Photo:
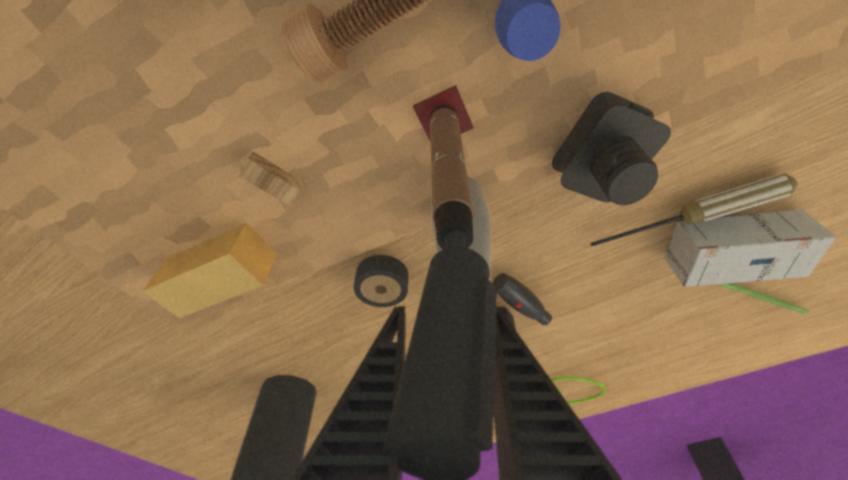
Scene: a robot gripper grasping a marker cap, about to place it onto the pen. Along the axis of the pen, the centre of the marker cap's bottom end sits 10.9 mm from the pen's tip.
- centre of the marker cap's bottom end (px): (459, 270)
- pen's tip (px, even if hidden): (456, 255)
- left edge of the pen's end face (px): (450, 256)
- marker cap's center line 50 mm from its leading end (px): (436, 421)
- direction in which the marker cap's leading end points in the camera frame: [0.17, -0.56, 0.81]
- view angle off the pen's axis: 43°
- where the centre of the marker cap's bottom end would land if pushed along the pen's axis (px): (456, 247)
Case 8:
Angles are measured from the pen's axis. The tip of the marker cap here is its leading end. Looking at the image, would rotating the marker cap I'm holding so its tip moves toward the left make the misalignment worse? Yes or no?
No
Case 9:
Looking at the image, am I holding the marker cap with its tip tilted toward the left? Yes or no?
No
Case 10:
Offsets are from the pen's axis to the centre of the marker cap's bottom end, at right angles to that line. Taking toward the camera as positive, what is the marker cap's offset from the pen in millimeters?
4 mm
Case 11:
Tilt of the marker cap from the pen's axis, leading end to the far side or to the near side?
far side
